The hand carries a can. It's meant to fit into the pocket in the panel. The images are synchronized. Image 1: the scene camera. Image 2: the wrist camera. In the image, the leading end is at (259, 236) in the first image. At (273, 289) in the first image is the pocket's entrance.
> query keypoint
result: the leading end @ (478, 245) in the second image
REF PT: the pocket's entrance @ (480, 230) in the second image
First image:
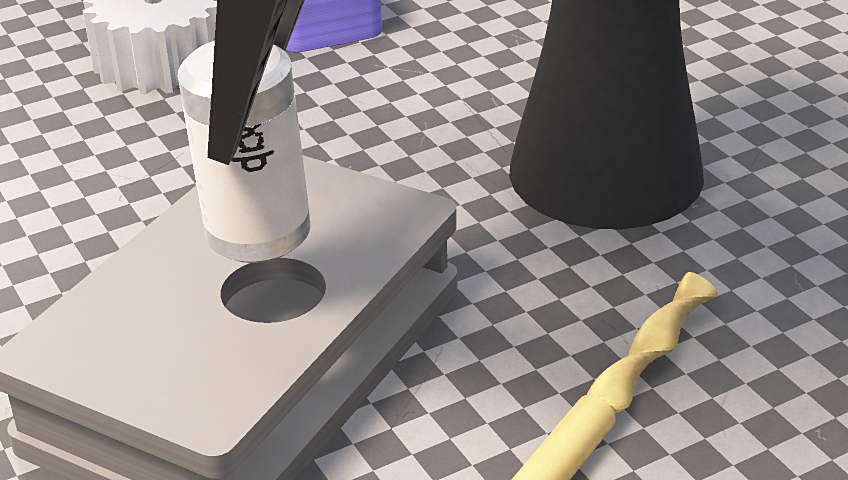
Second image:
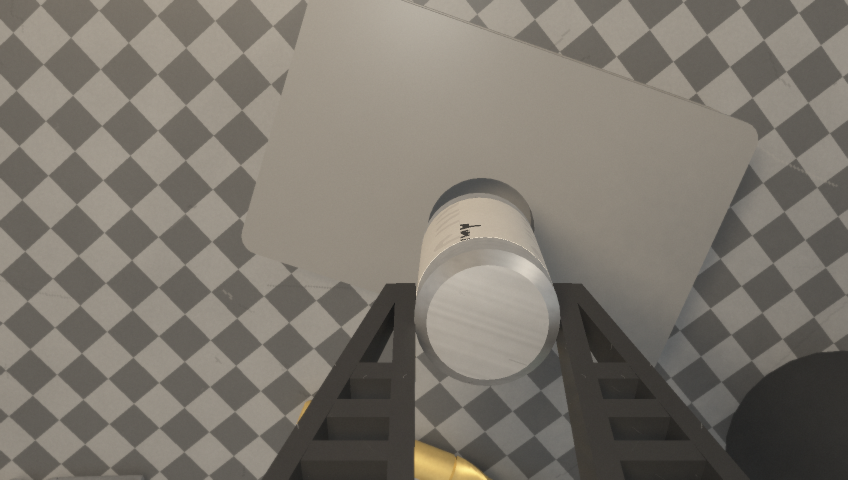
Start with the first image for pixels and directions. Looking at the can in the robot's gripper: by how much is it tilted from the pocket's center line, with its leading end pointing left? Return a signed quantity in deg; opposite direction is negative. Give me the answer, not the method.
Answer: -1.6
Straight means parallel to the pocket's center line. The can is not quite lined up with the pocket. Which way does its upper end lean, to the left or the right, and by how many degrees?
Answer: To the left, 1.6°
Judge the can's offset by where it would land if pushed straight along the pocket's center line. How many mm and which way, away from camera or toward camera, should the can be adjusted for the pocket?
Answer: 1.1 mm away from the camera.
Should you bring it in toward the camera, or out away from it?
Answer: Out away from it
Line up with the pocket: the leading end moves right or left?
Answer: right
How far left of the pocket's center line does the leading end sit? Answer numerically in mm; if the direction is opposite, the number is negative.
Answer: 1.7
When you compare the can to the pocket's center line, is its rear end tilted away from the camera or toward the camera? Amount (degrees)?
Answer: 1.0 degrees toward
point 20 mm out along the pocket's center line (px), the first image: (265, 217)
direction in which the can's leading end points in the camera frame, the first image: [0.05, 0.79, 0.61]
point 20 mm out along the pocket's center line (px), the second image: (486, 257)
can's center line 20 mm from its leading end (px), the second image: (481, 274)
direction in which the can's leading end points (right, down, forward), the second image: [0.03, -0.27, 0.96]
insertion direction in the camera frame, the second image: [0.01, -0.29, 0.96]
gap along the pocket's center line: 16.0 mm
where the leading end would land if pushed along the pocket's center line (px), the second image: (473, 224)
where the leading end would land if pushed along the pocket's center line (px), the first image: (265, 293)
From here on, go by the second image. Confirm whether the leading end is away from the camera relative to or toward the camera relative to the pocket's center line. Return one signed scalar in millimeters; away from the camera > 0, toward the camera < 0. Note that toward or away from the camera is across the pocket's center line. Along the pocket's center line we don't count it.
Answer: -1.6
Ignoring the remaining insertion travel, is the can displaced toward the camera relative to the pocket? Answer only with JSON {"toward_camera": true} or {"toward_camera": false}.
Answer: {"toward_camera": true}
